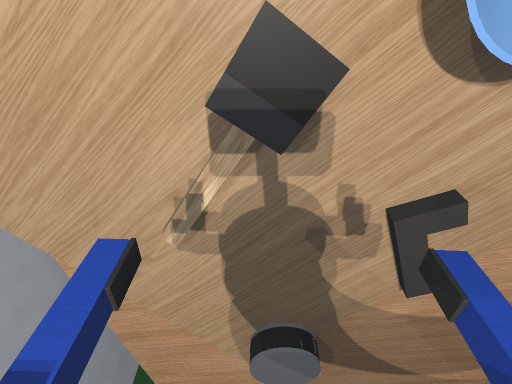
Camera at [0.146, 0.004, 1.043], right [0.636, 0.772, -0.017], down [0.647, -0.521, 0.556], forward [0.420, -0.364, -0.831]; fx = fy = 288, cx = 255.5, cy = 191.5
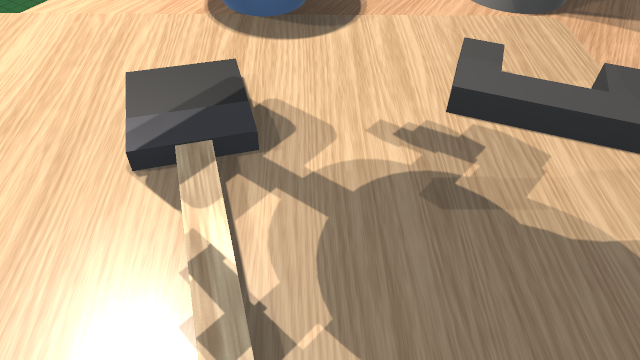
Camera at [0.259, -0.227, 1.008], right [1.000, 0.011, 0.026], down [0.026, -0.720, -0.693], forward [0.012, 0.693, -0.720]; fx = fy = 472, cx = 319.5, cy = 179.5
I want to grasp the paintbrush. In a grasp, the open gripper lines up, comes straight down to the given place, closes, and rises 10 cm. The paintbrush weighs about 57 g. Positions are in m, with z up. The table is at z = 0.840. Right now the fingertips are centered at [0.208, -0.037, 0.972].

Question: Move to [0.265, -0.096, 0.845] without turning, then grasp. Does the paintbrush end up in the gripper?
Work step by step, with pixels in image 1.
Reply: Open fingertips: [200, 212] and [313, 216]
Their height above the table: 0.005 m
Way in: a finger hits the paintbrush at [198, 216].
Answer: No.
